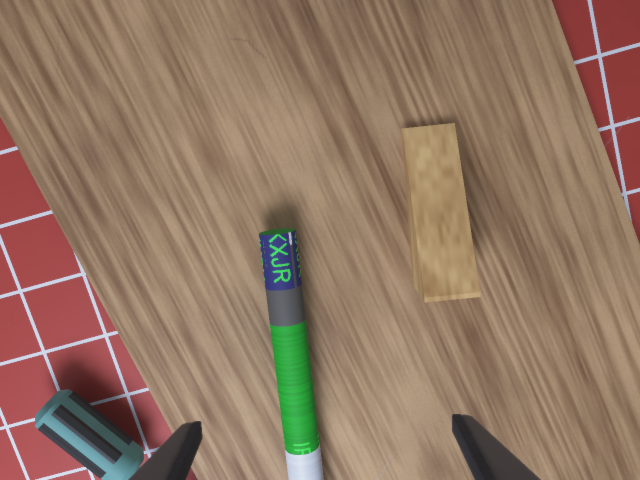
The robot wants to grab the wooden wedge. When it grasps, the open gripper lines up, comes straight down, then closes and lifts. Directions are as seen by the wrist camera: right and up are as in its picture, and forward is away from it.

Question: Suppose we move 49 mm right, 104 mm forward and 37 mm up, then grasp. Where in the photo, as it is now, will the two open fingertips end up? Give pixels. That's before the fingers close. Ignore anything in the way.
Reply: [365, 262] and [504, 258]

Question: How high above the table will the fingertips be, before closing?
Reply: 6 mm

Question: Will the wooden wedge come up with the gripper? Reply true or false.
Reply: true

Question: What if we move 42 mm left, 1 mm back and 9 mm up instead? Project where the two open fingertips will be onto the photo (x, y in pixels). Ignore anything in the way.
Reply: [27, 391] and [277, 384]

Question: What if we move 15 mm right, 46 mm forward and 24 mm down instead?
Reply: [277, 452] and [461, 447]

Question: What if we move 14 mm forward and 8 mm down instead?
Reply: [213, 440] and [438, 434]

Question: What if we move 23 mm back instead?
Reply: [177, 469] and [479, 461]

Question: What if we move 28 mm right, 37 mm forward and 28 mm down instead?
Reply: [317, 476] and [512, 470]

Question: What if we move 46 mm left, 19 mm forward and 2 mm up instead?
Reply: [53, 397] and [270, 391]

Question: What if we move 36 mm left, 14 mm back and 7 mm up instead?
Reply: [22, 420] and [301, 412]
